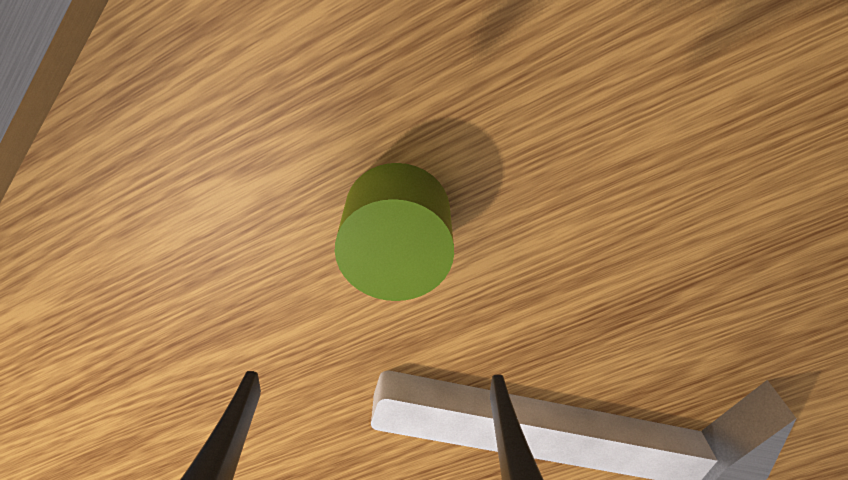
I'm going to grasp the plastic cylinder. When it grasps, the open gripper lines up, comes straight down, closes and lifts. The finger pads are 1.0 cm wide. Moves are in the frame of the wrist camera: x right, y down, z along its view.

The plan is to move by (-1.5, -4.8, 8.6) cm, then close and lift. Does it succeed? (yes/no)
no

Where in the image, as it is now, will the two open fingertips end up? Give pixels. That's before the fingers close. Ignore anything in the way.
(284, 222) and (432, 225)

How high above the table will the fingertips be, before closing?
1.5 cm

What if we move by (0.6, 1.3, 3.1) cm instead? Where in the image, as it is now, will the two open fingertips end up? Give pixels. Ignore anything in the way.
(303, 395) and (495, 398)

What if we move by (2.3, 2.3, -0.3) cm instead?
(340, 466) and (574, 469)

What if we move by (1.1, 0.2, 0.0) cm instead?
(297, 389) and (528, 392)

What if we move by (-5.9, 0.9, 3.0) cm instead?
(113, 384) and (308, 387)

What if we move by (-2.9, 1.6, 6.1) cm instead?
(232, 381) and (398, 383)

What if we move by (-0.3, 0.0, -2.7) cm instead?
(211, 412) and (492, 415)

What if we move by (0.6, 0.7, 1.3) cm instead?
(290, 393) and (503, 396)
